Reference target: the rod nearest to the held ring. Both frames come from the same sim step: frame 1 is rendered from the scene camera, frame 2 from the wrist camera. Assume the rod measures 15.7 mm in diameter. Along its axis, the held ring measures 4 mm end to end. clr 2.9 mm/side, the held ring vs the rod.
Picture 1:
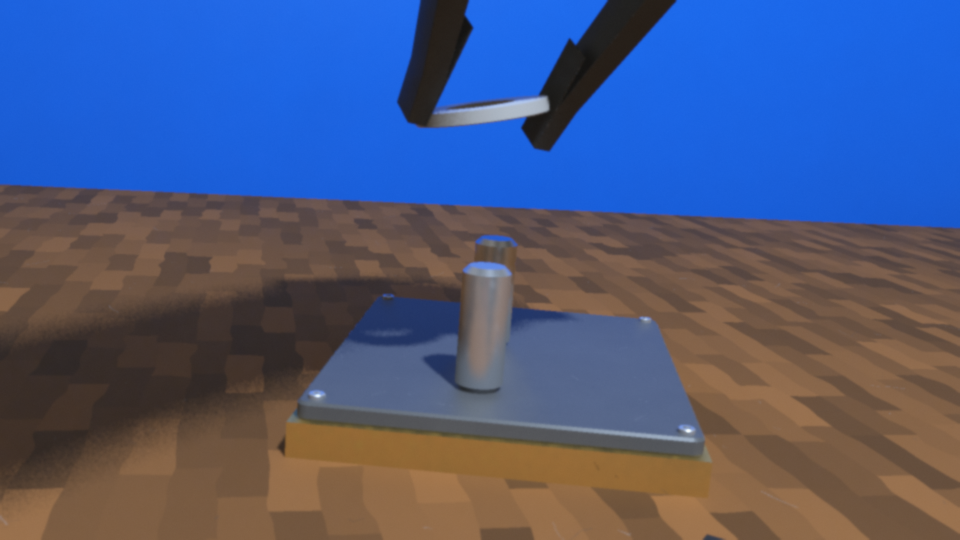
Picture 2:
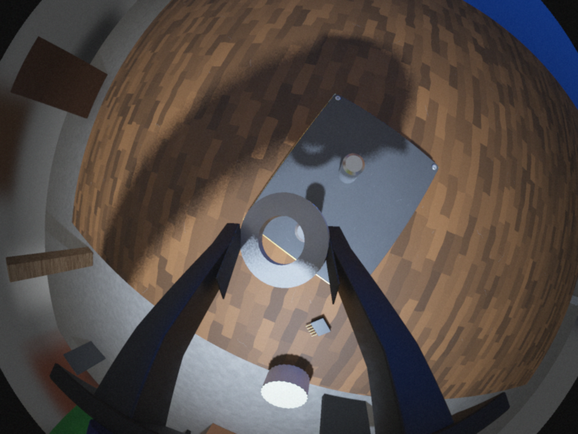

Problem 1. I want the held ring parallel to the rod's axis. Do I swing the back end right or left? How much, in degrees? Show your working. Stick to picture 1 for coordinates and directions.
Leading end at [482, 118]
10 mm back along its center line: [478, 85]
If it were straight, that would be at [484, 85]
The difference has a component of 6.4 px left
At about 3.27 px/mm, that's 6.4 / 3.27 = 2.0 mm
Its back end leans asin(2.0 / 10) = 12° that way, so its leading end points right
=> 12° right
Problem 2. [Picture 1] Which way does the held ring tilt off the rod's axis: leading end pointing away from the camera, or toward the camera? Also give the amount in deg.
2° away
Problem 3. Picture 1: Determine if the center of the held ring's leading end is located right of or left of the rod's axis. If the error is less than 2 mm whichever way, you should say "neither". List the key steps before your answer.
Leading end at [482, 118], rod at [487, 265]
Gap along the axis ≈ 46.7 mm
Pushed straight on, it lands at [471, 266]
Its miss has a component of 16.2 px left
Scale that way ≈ 3.14 px/mm
Offset = 16.2 / 3.14 = 5.2 mm
=> Left
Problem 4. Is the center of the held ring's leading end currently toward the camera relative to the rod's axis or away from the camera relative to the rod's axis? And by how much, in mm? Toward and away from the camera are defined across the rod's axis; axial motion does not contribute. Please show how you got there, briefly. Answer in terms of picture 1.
Leading end at [482, 118], rod at [487, 265]
Gap along the axis ≈ 46.7 mm
Pushed straight on, it lands at [471, 266]
Its miss has a component of 2.1 px toward the camera
Scale that way ≈ 0.6 px/mm
Offset = 2.1 / 0.6 = 3.5 mm
=> 3.5 mm toward
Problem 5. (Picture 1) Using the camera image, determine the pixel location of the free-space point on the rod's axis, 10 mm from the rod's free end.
[490, 235]
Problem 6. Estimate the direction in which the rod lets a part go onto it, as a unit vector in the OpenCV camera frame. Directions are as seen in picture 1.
[-0.07, 0.98, 0.19]
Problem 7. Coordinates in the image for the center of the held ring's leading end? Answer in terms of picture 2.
[283, 240]
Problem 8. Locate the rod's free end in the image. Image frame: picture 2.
[306, 231]
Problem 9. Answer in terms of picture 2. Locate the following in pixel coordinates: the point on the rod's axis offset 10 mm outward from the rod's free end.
[304, 232]
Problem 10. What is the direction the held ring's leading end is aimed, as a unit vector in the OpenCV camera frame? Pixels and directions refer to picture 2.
[0.33, 0.08, 0.94]
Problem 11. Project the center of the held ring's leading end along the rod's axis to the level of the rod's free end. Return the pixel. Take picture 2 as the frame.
[296, 231]
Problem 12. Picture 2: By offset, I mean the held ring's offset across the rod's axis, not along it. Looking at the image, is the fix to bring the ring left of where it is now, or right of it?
The fix is to bring it right.
